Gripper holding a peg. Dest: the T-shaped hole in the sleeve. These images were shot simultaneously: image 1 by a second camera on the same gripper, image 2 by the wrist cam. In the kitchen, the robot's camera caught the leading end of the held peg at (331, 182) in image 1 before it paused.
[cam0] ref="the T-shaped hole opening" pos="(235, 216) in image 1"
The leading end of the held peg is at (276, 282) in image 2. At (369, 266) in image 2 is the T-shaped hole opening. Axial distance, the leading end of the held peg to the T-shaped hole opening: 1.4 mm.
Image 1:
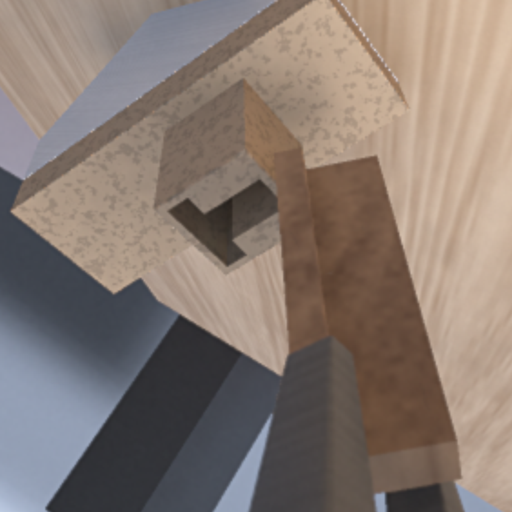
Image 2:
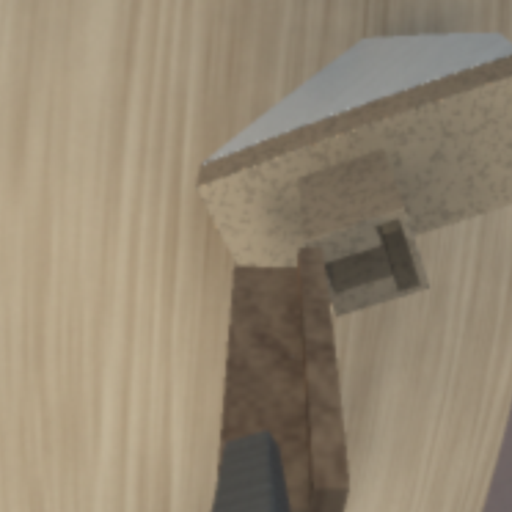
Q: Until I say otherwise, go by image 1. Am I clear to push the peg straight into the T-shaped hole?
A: No. Turn the peg 24° anticlockwise, as seen from its rear end. Move the peg 24.0 mm to the left and 8.5 mm further from the camera. Then push it straight in.
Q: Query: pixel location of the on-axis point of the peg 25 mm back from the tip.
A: (345, 254)
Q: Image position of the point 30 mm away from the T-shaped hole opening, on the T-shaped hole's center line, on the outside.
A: (235, 306)
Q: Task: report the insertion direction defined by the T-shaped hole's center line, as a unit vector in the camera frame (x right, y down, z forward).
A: [-0.08, -0.55, 0.83]
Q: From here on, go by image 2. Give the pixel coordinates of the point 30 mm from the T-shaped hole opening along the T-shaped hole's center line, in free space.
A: (384, 343)
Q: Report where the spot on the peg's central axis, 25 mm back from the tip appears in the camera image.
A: (277, 345)
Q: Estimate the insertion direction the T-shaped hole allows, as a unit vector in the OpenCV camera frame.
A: [0.07, -0.60, 0.79]
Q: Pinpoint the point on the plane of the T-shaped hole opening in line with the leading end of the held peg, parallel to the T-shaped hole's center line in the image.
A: (276, 279)
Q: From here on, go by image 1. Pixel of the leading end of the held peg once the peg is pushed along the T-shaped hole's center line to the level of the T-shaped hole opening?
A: (331, 178)
